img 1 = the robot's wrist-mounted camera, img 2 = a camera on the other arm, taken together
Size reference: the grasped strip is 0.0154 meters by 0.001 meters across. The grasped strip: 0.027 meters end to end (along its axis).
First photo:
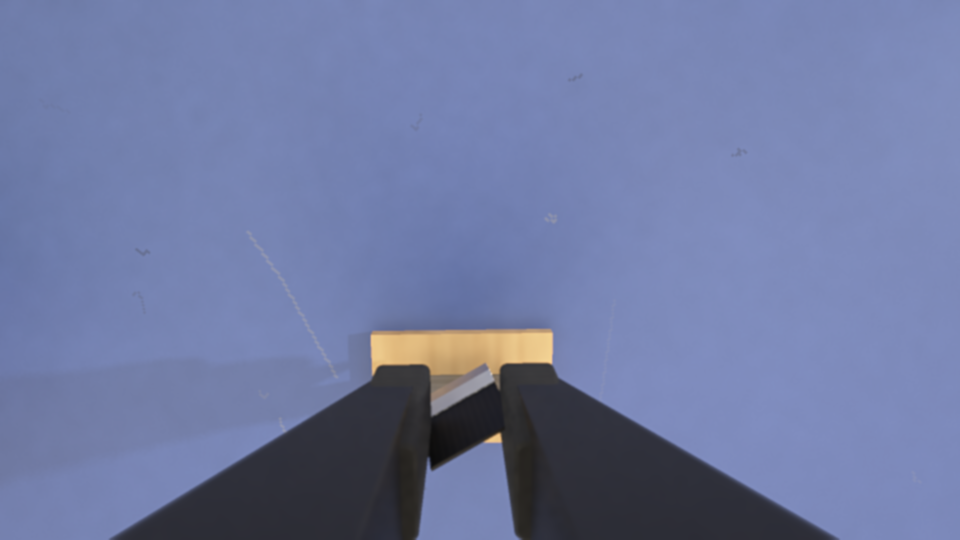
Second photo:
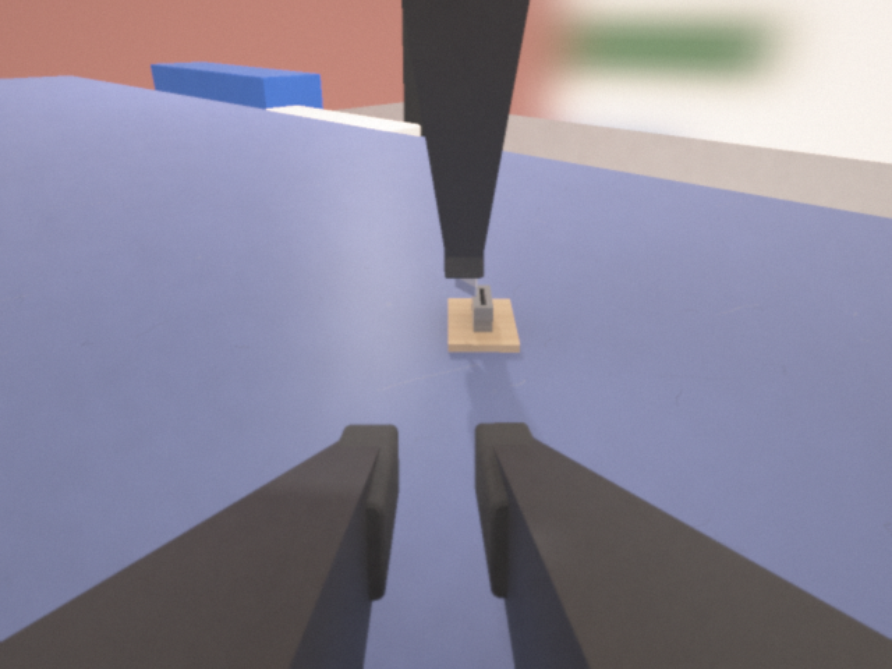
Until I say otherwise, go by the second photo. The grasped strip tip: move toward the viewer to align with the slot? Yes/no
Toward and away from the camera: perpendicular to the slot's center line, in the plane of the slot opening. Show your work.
The second photo: tip at (465, 291), slot at (482, 296)
The first photo: tip at (454, 382), slot at (462, 408)
Let g be the gap along the axis, d the offset away from the second photo's camera, and s the offset to the right in the second photo
s ≈ -6.6 mm
In the second photo it looks 1.5 mm out along the axis: 0.91 g + 0.41 d + 0.01 s = 1.5
In the first photo it looks -1.7 mm across the axis (right is positive): 1.0 d - 0.04 s = -1.7
Solving: g = 2.6 mm, d = -2.0 mm
So: No
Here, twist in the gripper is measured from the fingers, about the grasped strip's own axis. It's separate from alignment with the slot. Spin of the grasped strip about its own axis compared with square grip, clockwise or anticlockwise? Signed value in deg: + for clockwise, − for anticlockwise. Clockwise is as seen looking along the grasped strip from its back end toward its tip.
-28
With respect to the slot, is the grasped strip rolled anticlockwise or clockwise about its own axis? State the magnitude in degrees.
Anticlockwise, 28°
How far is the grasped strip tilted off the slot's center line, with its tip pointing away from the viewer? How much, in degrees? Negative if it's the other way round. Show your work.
Tip at (465, 291)
10 mm back along its center line: (466, 266)
If it were straight, that would be at (466, 267)
The difference has a component of 1.2 px away from the viewer
At about 0.97 px/mm, that's 1.2 / 0.97 = 1.2 mm
Its back end leans asin(1.2 / 10) = 7° that way, so its tip points toward the viewer
So: -7
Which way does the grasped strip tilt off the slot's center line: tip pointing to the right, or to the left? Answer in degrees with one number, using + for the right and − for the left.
0
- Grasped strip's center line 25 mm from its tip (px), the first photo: (470, 439)
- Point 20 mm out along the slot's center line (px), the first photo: (462, 454)
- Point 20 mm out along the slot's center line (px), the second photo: (484, 247)
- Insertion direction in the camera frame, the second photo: [-0.01, 0.88, 0.47]
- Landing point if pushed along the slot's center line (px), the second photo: (465, 297)
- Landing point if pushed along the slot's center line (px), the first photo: (454, 378)
